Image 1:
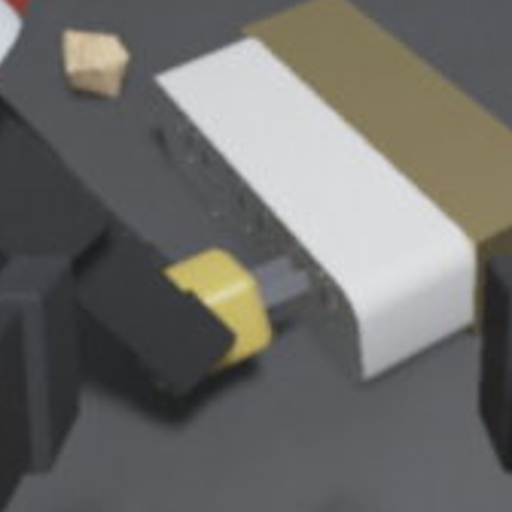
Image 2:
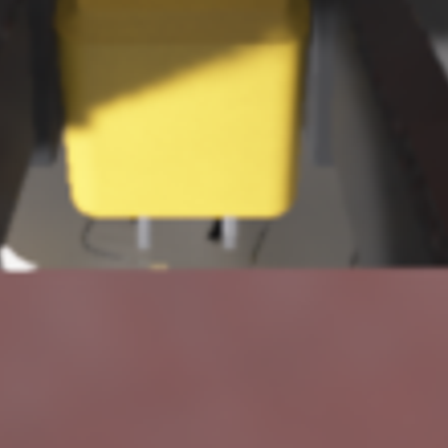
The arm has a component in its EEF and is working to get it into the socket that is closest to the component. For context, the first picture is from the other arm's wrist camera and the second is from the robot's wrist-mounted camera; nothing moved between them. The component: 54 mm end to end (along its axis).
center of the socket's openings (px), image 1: (312, 283)
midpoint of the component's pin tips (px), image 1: (299, 271)
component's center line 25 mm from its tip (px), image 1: (227, 303)
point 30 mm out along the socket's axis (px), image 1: (228, 326)
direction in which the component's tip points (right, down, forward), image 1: [0.88, -0.39, 0.26]
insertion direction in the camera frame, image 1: [0.86, -0.42, 0.30]
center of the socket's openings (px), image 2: (182, 213)
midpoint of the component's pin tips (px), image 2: (187, 232)
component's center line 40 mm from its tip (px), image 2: (184, 40)
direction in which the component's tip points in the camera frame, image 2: [0.00, 0.79, 0.62]
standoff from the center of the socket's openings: 2.7 mm
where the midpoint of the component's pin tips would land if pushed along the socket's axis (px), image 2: (188, 243)
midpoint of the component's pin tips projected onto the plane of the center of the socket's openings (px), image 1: (306, 267)
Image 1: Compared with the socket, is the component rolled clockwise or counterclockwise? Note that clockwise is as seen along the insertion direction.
counterclockwise
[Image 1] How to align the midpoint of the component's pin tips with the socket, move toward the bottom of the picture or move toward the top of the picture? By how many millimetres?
down, 5.4 mm
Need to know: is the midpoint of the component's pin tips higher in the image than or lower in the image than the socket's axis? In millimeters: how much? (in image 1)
higher, 5.4 mm
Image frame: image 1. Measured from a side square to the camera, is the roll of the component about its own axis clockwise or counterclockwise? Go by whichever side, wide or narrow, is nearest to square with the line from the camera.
clockwise
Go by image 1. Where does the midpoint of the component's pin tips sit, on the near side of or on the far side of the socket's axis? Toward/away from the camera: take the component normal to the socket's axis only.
near side
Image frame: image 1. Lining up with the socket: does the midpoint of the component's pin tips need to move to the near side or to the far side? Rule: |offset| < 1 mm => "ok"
far side
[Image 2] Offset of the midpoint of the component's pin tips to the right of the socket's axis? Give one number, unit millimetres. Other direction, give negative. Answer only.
0.6
